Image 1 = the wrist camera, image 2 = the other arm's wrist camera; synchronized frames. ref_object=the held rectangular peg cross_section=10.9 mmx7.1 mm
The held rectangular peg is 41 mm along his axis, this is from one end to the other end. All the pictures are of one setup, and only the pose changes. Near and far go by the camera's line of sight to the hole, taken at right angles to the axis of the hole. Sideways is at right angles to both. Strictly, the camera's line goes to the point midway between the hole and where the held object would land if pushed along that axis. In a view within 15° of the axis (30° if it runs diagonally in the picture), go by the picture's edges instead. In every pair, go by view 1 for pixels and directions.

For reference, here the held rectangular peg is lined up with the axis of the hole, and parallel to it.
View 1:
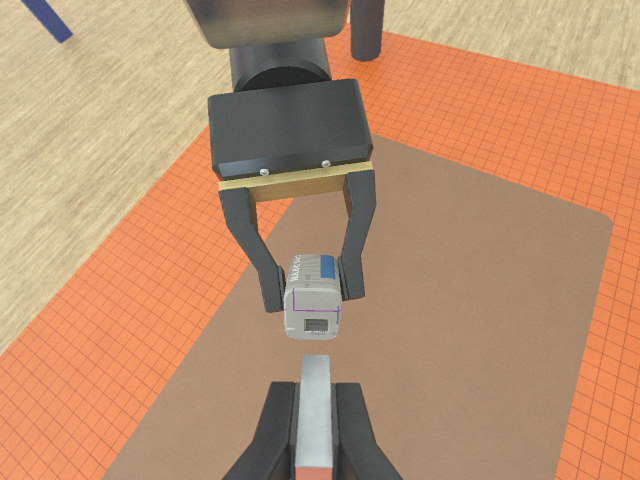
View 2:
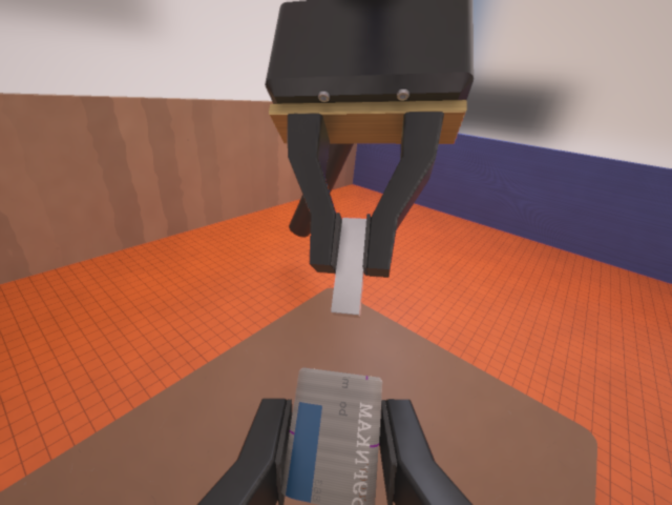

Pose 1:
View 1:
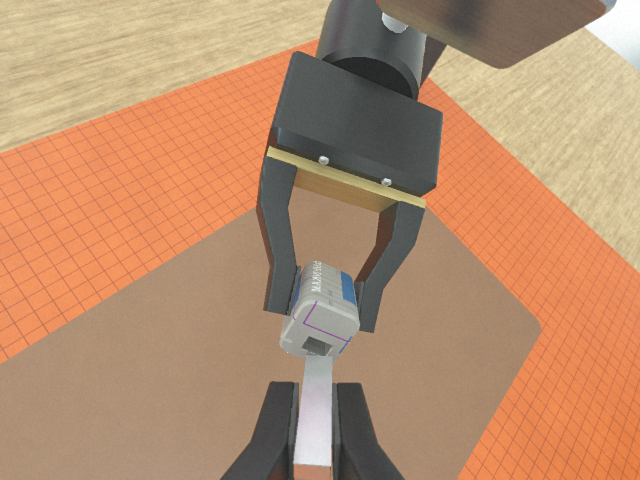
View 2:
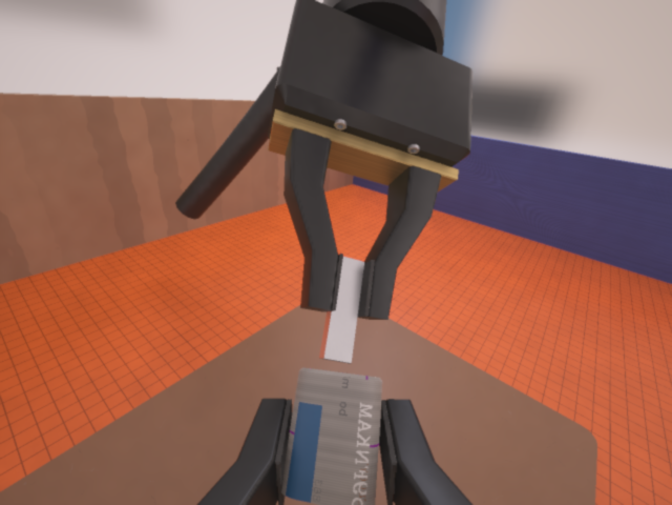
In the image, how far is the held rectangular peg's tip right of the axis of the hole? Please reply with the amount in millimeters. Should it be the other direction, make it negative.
1
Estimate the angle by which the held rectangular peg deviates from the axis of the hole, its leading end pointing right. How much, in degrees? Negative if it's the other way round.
2
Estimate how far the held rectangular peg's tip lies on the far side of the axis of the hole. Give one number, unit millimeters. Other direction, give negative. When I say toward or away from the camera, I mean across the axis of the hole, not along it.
4

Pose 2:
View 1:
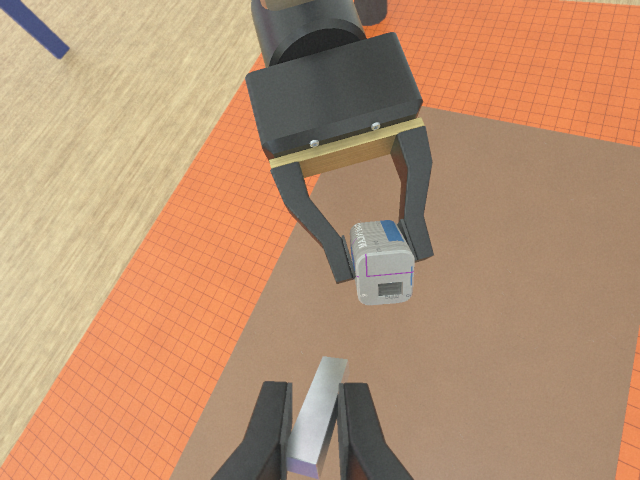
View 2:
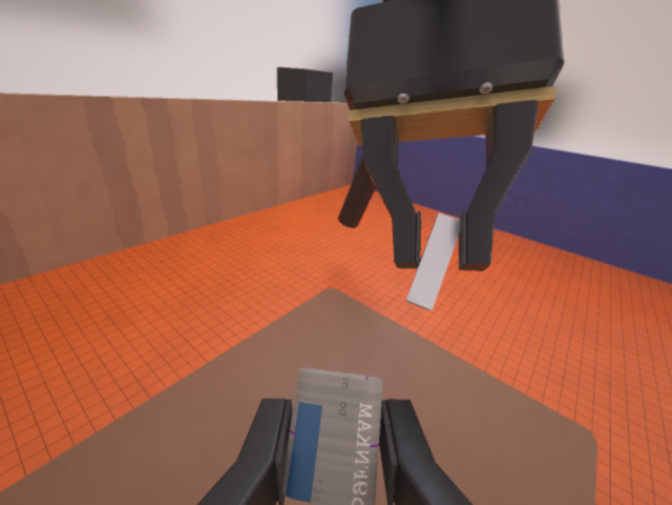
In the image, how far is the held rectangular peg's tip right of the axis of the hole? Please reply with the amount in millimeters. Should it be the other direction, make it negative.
-30
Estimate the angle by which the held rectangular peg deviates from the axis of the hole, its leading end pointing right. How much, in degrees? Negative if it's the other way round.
16
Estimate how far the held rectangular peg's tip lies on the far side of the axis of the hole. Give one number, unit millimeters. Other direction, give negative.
9

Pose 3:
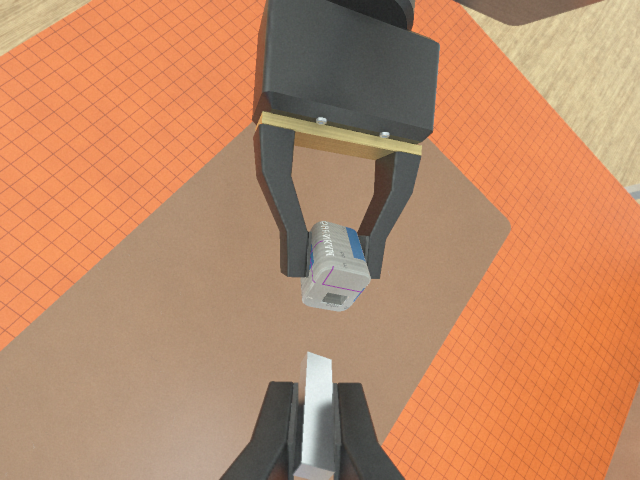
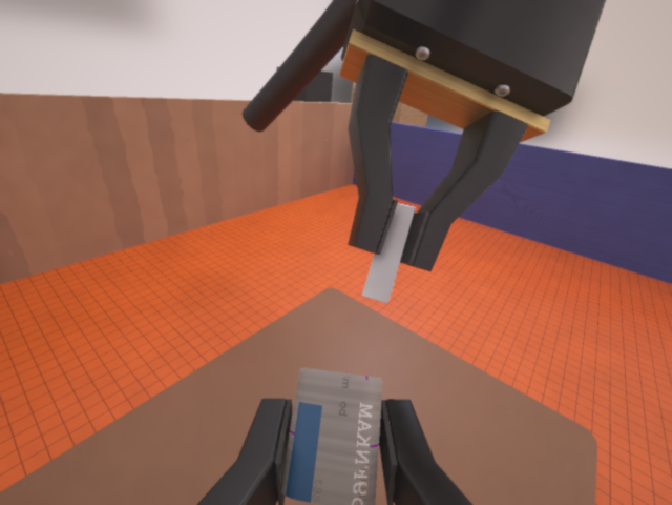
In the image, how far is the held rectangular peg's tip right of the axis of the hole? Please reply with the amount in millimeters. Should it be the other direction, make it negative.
-12
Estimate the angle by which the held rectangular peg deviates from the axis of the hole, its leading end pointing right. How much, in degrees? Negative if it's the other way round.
5

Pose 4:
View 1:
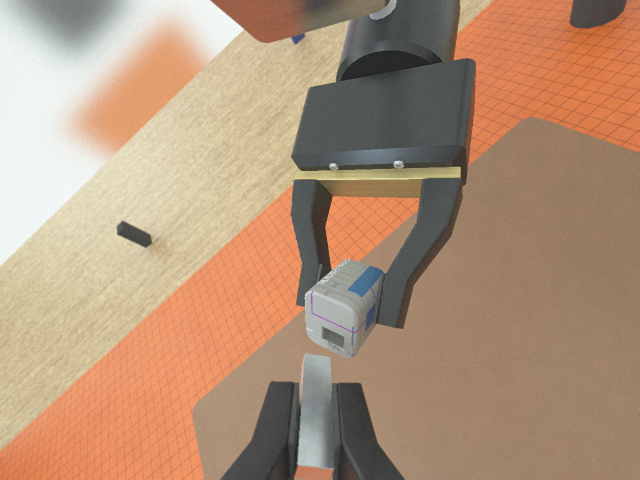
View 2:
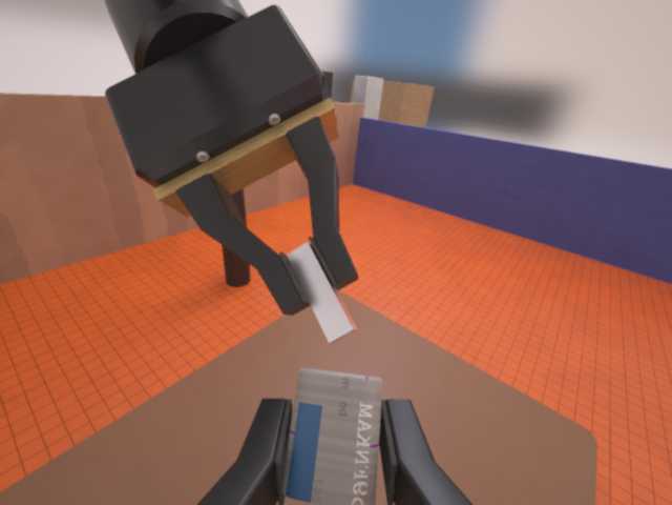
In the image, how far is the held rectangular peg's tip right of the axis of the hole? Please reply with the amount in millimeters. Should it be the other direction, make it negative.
1
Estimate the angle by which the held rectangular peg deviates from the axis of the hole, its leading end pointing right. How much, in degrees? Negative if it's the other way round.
-29
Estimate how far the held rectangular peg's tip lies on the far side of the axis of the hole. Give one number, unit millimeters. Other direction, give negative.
1

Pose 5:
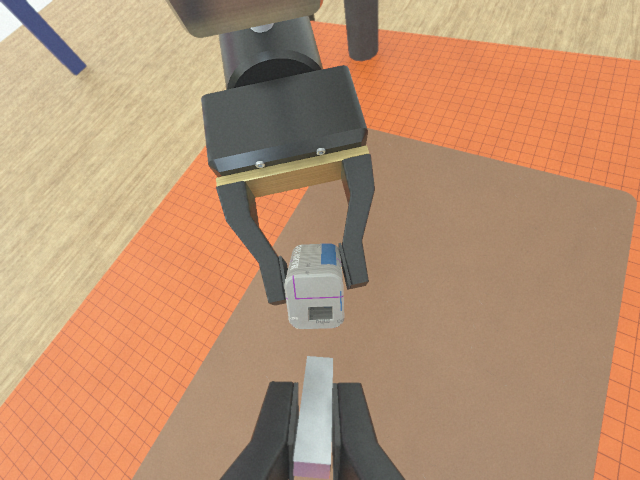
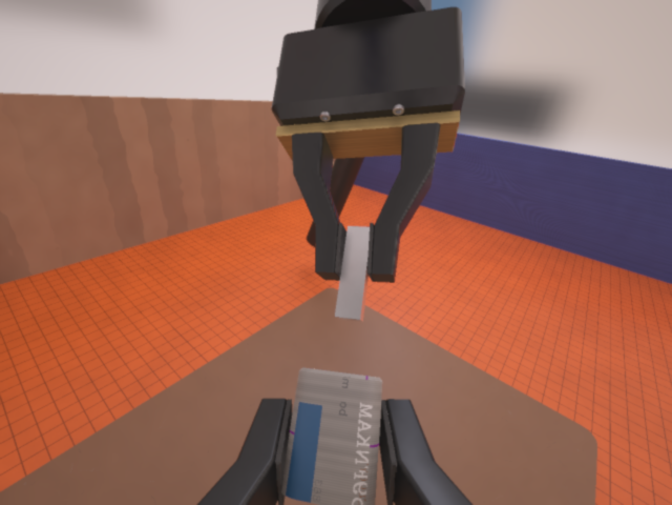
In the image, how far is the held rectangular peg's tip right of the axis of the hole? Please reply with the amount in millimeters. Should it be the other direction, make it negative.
0
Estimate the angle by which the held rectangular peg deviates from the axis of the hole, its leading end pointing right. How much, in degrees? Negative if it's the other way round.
2
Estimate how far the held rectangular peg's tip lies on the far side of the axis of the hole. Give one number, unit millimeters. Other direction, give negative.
9
